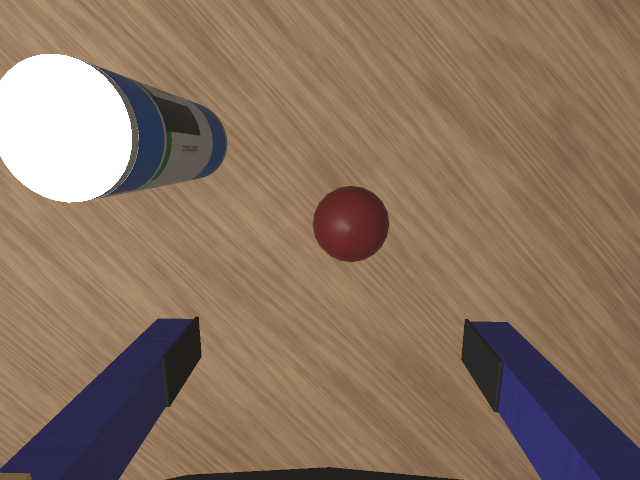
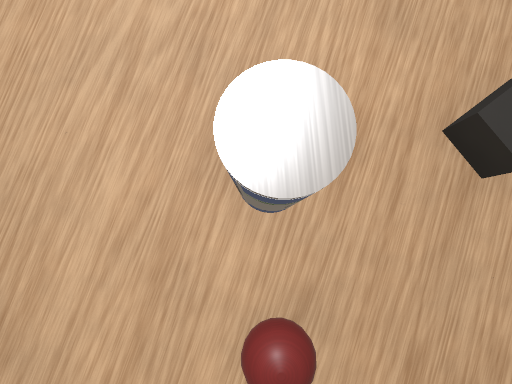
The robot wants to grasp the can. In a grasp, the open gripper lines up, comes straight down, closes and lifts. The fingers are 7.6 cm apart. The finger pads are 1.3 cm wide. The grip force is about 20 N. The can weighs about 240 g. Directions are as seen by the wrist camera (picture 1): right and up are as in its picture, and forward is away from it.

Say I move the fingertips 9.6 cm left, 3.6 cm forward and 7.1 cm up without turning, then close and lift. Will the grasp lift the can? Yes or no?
Yes

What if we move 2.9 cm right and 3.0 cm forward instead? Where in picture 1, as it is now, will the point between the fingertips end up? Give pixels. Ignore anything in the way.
(406, 317)

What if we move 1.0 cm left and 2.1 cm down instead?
(296, 409)

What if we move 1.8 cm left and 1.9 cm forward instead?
(276, 323)

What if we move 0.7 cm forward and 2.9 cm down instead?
(329, 425)
